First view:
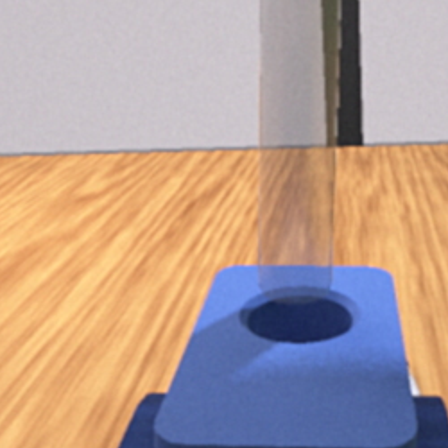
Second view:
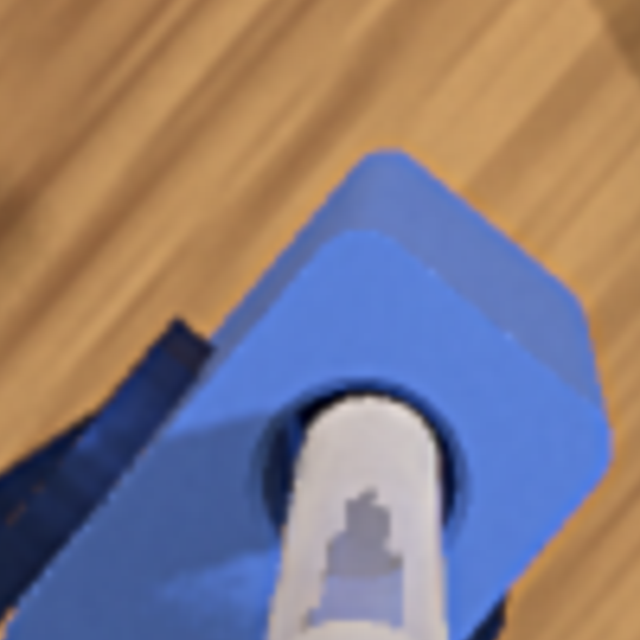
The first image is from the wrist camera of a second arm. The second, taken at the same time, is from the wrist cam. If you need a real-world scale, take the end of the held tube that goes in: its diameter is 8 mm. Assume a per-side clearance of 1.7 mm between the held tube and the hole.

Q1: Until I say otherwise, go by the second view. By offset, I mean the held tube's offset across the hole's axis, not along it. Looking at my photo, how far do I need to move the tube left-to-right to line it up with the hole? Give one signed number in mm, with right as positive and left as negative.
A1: -0.7 mm
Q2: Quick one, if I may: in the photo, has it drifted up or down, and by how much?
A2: Up, 1.8 mm
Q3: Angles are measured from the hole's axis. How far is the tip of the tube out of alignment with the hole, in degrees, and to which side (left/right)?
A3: 2 degrees, left
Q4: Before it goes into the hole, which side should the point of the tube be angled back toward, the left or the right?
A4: It should be angled back toward the right.
